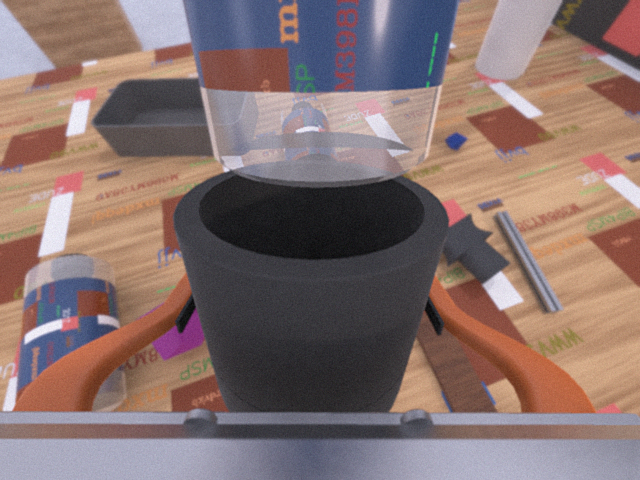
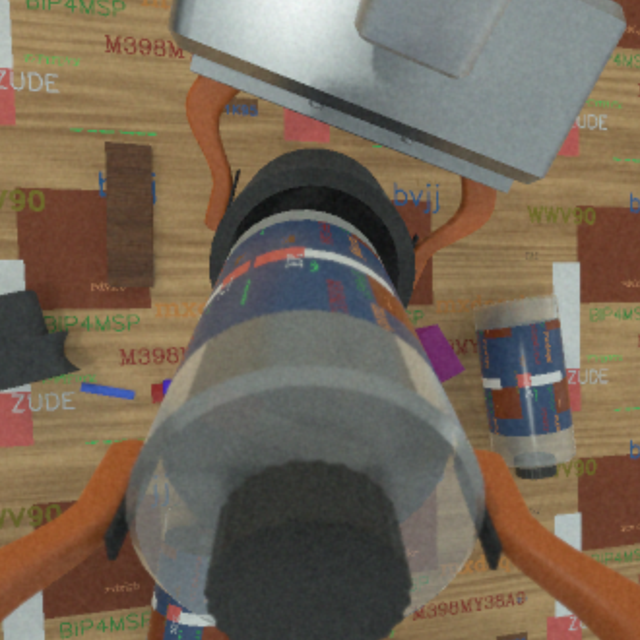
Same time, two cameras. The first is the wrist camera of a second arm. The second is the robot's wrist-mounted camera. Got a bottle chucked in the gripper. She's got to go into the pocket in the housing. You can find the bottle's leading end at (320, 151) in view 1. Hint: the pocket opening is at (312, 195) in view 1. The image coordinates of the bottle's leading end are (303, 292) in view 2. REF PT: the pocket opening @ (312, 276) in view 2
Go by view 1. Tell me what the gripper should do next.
Shift the bottle 2.9 mm toward the camera. Then guide it straight in.
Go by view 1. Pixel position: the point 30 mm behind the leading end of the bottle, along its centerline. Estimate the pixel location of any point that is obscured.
(320, 16)
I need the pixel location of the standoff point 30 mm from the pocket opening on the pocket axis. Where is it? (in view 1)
(314, 79)
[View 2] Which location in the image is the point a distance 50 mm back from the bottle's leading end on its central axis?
(305, 355)
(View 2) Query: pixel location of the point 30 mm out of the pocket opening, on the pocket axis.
(311, 305)
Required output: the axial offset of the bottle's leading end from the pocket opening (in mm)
12.2 mm
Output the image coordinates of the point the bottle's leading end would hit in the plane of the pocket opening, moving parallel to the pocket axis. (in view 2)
(304, 281)
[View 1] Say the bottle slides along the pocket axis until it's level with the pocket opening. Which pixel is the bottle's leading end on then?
(319, 192)
